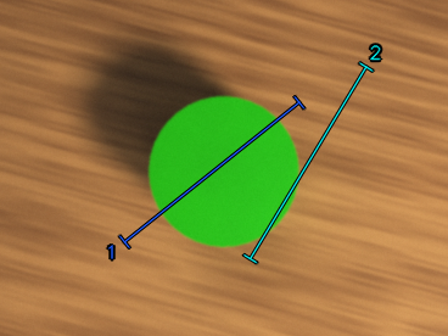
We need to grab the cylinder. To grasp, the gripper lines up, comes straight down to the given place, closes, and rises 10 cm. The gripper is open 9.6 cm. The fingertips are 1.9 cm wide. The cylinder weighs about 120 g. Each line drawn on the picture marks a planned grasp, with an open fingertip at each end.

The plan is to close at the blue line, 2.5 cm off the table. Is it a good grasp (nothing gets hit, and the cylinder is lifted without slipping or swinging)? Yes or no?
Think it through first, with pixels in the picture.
Open fingertips: (124, 241) and (299, 102)
Way in: clear.
The fingers overlap it by 2.3 cm from their tips.
Width at the pads: 5.8 cm
Once gripped, the pads press on it head-on.
Weight: about 120 g
Center of mass: (225, 170), 0.3 cm horizontally from the middle of where it's gripped
The pads can hold that.
Answer: Yes
